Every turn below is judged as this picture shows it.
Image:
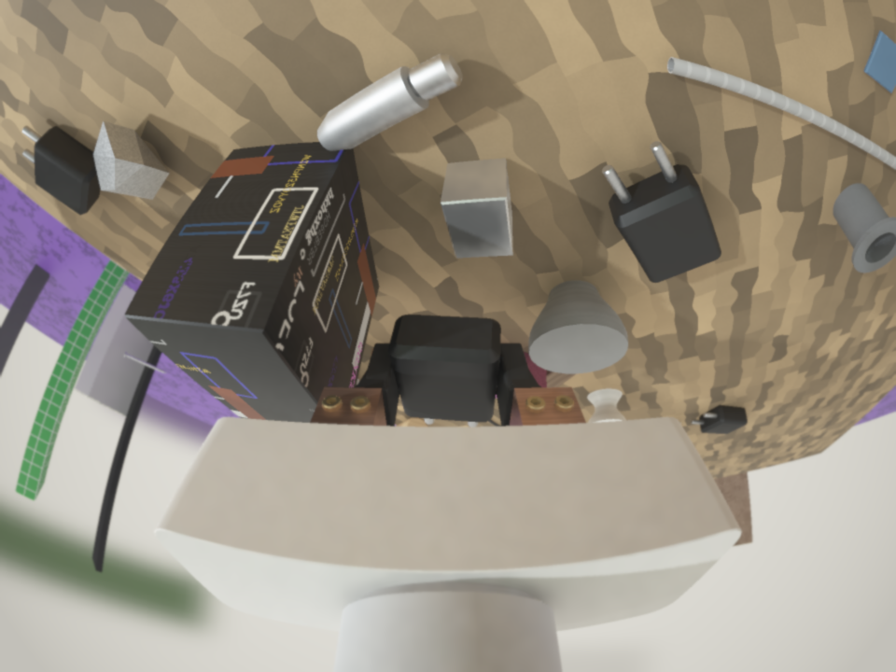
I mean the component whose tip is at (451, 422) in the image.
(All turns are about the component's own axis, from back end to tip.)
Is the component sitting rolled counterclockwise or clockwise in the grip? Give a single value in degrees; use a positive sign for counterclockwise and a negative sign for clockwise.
-6.0

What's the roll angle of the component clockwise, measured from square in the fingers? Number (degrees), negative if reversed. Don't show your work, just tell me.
6.0
